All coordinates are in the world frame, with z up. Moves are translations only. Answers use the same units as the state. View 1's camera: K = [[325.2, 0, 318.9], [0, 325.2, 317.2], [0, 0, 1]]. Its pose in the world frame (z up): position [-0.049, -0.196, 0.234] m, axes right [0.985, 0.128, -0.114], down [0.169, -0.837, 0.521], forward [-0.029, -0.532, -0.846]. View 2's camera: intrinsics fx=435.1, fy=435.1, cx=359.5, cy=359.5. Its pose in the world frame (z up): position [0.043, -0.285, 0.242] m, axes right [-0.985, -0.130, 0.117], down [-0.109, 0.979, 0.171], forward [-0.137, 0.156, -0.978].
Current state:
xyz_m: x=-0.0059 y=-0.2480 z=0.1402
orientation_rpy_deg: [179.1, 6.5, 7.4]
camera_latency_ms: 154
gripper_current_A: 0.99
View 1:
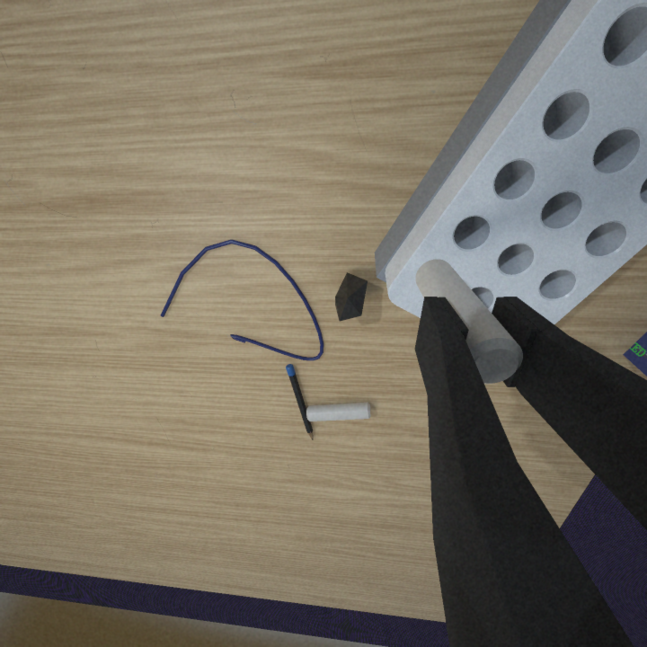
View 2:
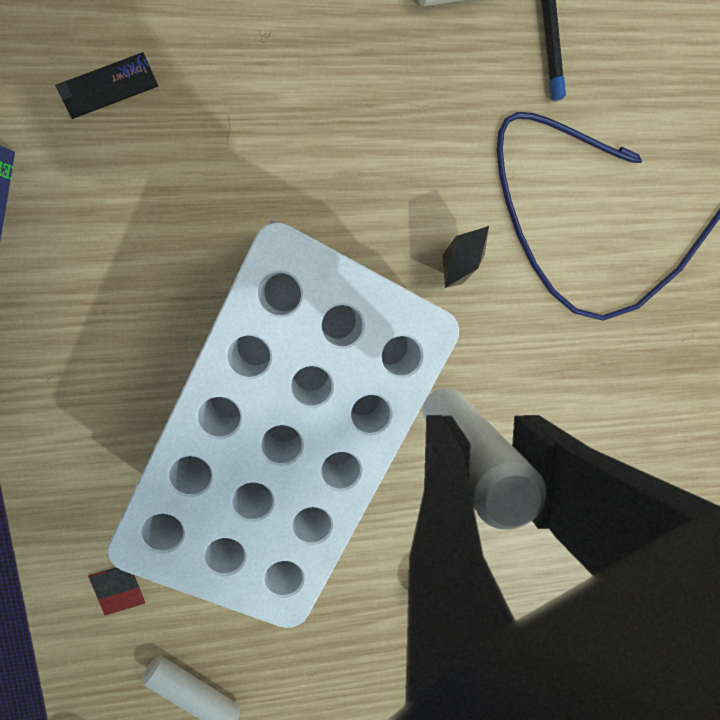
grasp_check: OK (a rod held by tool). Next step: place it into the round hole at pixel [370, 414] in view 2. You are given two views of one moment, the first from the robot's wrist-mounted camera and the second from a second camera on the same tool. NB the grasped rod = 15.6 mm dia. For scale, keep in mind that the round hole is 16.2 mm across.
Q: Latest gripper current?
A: 0.99 A

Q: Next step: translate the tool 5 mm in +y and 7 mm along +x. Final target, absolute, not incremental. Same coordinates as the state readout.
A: x=0.0011 y=-0.2430 z=0.1402

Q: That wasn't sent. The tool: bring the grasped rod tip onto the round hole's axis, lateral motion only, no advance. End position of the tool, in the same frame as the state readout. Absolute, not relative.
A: x=0.0141 y=-0.2352 z=0.1402
